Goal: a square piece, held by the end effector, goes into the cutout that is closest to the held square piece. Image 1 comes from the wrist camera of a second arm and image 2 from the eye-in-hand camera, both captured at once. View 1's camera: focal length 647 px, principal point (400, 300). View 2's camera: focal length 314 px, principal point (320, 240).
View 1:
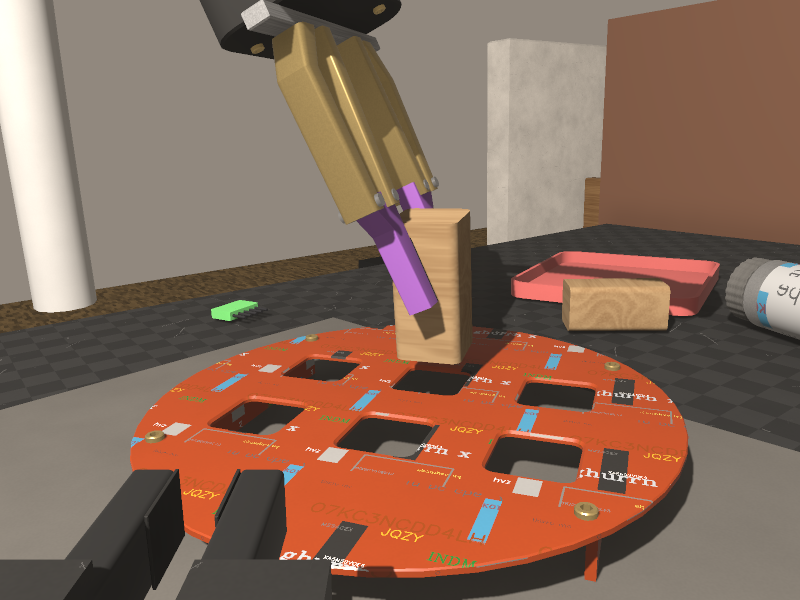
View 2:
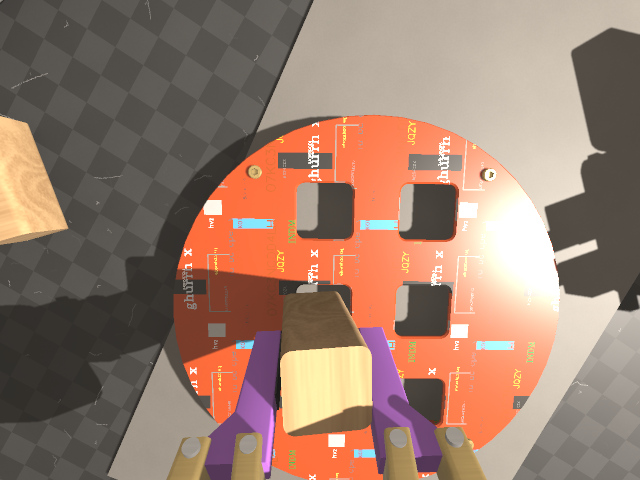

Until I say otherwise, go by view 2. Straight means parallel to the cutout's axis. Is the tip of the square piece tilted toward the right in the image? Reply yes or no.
no

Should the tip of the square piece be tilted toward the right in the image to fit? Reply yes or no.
yes

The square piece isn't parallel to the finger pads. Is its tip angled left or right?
Left

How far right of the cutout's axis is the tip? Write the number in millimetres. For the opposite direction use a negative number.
-5

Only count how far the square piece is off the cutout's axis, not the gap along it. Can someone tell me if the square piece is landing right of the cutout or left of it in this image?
It's landing left of it.

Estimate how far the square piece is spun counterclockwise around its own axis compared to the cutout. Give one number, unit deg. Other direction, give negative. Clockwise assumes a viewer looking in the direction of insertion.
2.4

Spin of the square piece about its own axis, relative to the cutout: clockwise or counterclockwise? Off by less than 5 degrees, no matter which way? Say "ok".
ok
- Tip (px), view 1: (435, 348)
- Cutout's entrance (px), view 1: (432, 379)
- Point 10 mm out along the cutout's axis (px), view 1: (431, 356)
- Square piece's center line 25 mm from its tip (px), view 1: (433, 290)
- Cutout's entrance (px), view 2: (323, 311)
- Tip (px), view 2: (313, 319)
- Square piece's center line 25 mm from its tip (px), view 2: (317, 344)
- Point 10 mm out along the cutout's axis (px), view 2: (323, 318)
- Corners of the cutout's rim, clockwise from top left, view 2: (296, 285), (350, 285), (349, 337), (296, 336)
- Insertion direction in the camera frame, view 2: [-0.01, -0.13, 0.99]
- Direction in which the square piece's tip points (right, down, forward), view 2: [-0.10, -0.13, 0.99]
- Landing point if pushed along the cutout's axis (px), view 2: (313, 311)
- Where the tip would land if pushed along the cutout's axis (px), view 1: (436, 374)

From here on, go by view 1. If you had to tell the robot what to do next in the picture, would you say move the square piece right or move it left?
I'd say move it left.

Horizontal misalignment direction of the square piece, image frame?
right
